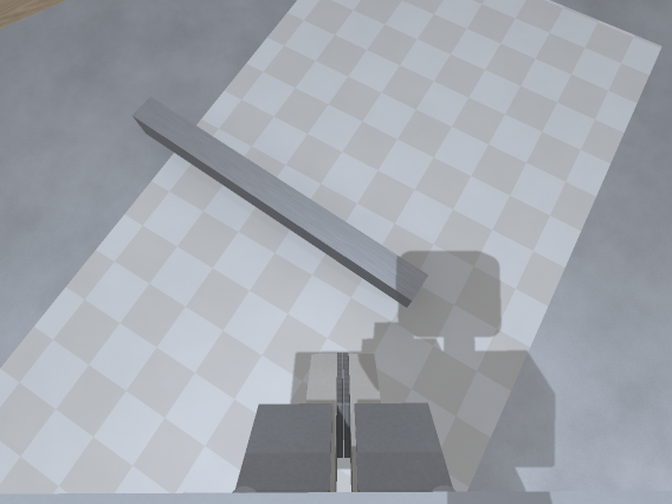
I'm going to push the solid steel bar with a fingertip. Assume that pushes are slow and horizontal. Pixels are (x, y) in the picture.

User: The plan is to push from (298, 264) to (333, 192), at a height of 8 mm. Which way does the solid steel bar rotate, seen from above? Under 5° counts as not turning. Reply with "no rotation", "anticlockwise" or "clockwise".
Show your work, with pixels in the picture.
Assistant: In the picture, it goes mostly up.
The center of mass is at (272, 197).
The push's line passes right of the center of mass.
Pushing up, right of the center of mass, turns it counterclockwise.
Answer: anticlockwise
